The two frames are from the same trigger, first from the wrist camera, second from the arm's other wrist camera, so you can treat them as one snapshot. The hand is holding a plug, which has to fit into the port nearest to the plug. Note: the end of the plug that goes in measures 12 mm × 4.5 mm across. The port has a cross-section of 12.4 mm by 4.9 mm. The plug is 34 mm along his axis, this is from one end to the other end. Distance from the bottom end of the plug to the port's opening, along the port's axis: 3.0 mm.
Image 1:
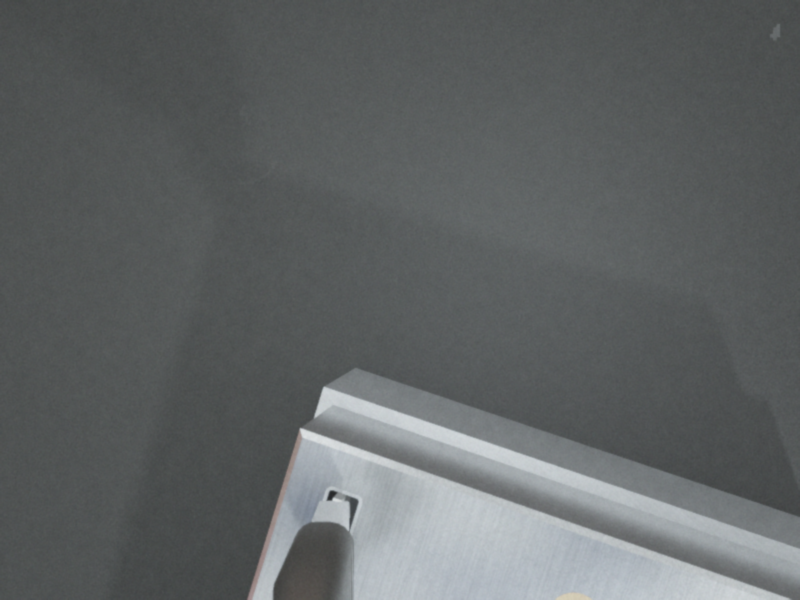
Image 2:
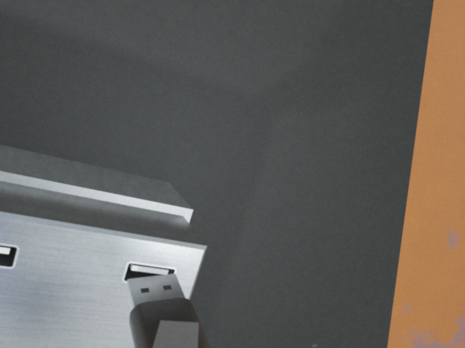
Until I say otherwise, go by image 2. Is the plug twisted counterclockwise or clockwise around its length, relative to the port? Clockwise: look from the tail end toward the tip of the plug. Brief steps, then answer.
Across its tip, its midline runs from (127, 286) to (175, 280)
Matched to the port, that would run from (128, 280) to (174, 286)
So it's rolled about 16° counterclockwise
So: Counterclockwise

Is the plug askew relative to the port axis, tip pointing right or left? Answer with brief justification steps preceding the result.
Tip at (151, 283)
10 mm back along its center line: (159, 308)
If it were straight, that would be at (161, 303)
The difference has a component of 3.1 px left
At about 4.5 px/mm, that's 3.1 / 4.5 = 0.7 mm
Its tail end leans asin(0.7 / 10) = 4° that way, so its tip points right
So: Right

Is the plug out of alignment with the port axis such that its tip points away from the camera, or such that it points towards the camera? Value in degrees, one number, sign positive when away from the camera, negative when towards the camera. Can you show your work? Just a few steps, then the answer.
Tip at (151, 283)
10 mm back along its center line: (159, 308)
If it were straight, that would be at (161, 303)
The difference has a component of 3.1 px away from the camera
At about 3.68 px/mm, that's 3.1 / 3.68 = 0.8 mm
Its tail end leans asin(0.8 / 10) = 5° that way, so its tip points towards the camera
So: -5

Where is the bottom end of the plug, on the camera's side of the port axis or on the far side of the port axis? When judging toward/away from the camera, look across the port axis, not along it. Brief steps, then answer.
Image 2: tip at (151, 283), port at (150, 274)
Image 1: tip at (333, 540), port at (332, 532)
Let g be the gap along the axis, d the offset away from image 2's camera, and s the offset to the right in image 2
s ≈ -0.5 mm
In image 2 it looks 2.1 mm out along the axis: 0.5 g + 0.87 d = 2.1
In image 1 it looks 0.9 mm out along the axis: 0.37 g - 0.75 d - 0.54 s = 0.9
Solving: g = 3.0 mm, d = 0.7 mm
So: Far side

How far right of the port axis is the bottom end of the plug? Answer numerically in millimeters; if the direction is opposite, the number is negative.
-0.5
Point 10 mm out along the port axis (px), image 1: (317, 554)
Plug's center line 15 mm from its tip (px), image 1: (321, 581)
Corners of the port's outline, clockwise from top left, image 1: (329, 488), (360, 499), (336, 575), (306, 564)
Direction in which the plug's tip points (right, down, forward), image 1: [0.03, -0.06, 1.00]
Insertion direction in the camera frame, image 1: [0.13, -0.03, 0.99]
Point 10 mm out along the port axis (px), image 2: (159, 294)
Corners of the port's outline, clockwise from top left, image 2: (128, 262), (175, 269), (170, 286), (123, 280)
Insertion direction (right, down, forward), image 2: [-0.37, -0.26, 0.89]
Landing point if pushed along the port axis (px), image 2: (149, 277)
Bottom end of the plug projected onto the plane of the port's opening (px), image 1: (338, 533)

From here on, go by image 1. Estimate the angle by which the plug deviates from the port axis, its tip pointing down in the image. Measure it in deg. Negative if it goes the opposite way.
-2
